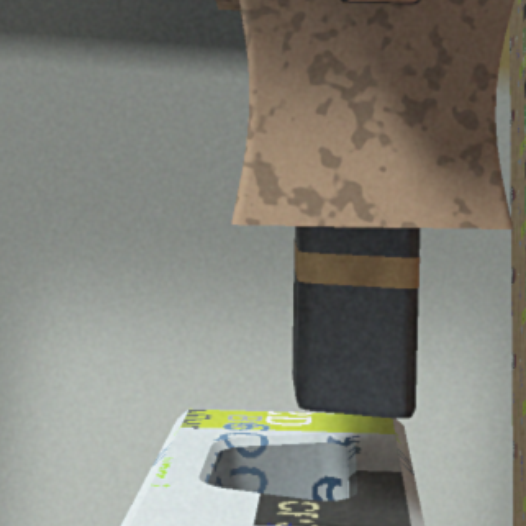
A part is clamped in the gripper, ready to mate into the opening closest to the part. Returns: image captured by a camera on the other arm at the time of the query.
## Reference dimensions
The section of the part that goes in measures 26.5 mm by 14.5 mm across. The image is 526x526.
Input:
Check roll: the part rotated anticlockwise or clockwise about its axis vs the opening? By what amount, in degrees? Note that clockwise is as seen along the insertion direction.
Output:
Anticlockwise, 3.8 degrees
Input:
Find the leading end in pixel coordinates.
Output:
[349, 395]
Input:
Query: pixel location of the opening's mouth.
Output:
[280, 462]
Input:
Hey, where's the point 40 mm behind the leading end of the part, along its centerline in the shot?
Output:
[355, 86]
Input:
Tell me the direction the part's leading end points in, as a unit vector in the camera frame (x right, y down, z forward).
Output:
[-0.02, 1.00, 0.05]
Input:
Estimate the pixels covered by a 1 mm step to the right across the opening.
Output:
7.7
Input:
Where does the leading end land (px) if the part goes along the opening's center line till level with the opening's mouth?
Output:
[347, 464]
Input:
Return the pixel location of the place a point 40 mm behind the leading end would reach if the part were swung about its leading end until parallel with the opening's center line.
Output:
[355, 86]
